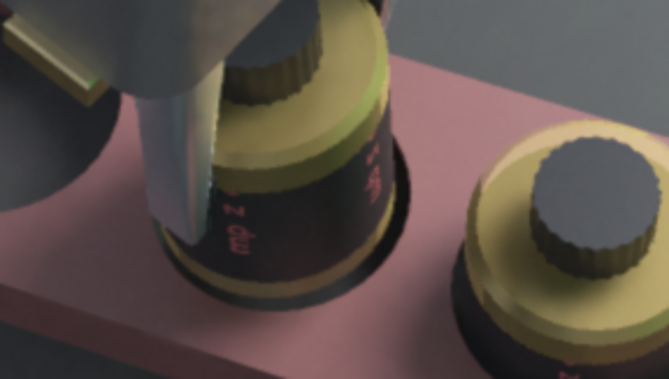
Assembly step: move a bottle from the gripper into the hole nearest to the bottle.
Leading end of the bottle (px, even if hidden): (276, 197)
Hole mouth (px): (281, 193)
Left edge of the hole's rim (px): (151, 210)
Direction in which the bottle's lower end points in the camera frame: [-0.01, 0.63, 0.78]
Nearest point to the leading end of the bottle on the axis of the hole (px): (281, 190)
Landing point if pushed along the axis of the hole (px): (277, 199)

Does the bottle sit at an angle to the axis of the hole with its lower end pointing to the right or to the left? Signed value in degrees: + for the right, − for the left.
0.4

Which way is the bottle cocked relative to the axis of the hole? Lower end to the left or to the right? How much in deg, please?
Right, 0.4 degrees

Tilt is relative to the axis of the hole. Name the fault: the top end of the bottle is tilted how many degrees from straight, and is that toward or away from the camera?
2.0 degrees away from the camera

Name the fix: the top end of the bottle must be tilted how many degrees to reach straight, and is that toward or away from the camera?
2.0 degrees toward the camera

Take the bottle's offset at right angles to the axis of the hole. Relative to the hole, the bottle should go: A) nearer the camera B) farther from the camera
B
